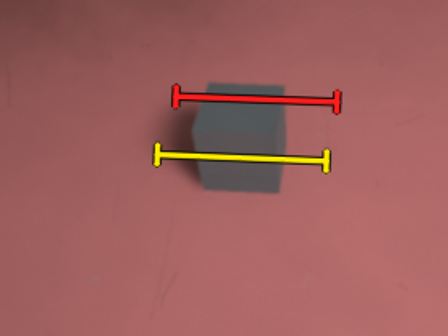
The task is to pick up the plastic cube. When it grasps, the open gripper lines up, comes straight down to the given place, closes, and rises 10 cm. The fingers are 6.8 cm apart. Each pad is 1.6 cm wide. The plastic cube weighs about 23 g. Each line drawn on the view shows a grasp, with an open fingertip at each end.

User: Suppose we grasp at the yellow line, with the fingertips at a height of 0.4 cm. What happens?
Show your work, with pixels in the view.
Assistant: Open fingertips: (157, 154) and (326, 161)
Way in: clear.
The fingers overlap it by 2.6 cm from their tips.
Width at the pads: 2.9 cm
Once gripped, the pads press on it head-on.
Weight: about 23 g
Center of mass: (243, 138), 0.1 cm horizontally from the middle of where it's gripped
The pads can hold that.
Answer: It's held firmly, and lifts cleanly.
